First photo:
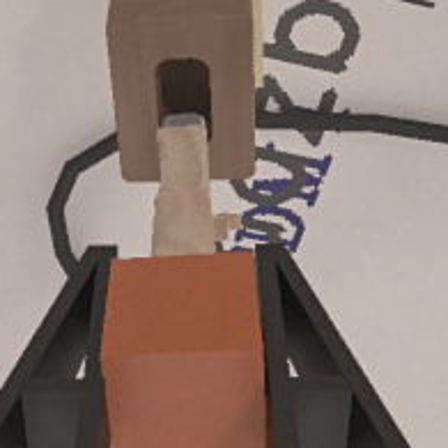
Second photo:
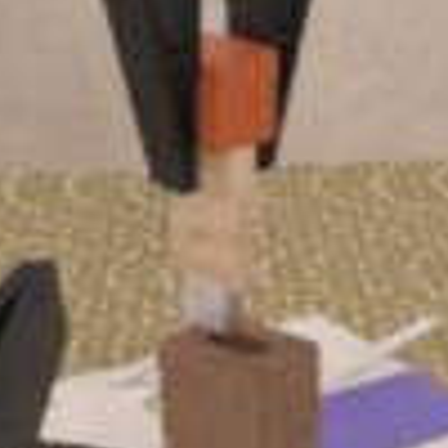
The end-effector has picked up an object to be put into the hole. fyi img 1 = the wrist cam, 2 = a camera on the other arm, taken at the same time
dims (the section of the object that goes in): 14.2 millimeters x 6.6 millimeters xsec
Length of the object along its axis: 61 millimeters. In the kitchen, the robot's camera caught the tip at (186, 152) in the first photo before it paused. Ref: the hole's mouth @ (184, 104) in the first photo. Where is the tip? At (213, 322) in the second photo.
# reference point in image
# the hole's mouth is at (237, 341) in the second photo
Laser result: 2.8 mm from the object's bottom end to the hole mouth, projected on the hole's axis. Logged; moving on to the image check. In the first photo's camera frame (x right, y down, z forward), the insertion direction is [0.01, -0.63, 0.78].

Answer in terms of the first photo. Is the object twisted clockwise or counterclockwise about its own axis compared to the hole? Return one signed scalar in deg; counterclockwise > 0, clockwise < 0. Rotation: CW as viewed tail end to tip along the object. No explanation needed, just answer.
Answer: 1

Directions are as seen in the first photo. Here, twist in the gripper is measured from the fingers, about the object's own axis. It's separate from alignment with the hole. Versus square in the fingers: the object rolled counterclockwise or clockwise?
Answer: counterclockwise

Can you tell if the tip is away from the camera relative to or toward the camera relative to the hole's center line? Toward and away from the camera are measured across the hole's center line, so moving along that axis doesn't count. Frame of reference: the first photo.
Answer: away

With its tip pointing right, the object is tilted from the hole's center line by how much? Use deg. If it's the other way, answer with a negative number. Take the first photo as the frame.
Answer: -1

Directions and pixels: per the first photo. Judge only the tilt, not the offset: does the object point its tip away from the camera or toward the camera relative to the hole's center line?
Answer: away

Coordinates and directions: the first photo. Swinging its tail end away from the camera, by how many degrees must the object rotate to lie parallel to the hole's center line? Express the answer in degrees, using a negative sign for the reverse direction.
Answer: 5

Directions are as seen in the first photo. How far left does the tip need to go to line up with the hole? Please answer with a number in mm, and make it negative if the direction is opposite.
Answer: 0.6

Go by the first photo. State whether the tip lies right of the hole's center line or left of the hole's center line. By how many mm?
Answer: right, 0.6 mm
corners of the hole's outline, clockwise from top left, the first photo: (153, 59), (209, 57), (213, 147), (160, 148)
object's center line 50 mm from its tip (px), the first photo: (187, 355)
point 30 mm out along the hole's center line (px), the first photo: (180, 220)
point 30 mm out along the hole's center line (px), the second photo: (231, 209)
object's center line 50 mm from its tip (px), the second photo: (212, 102)
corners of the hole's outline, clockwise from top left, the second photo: (197, 338), (225, 326), (278, 344), (250, 357)
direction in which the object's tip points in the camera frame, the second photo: [-0.05, 0.91, 0.41]
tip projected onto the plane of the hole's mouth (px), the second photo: (214, 333)
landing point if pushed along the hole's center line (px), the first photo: (186, 142)

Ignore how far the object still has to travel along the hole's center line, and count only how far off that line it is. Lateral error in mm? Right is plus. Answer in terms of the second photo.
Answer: -4.9 mm
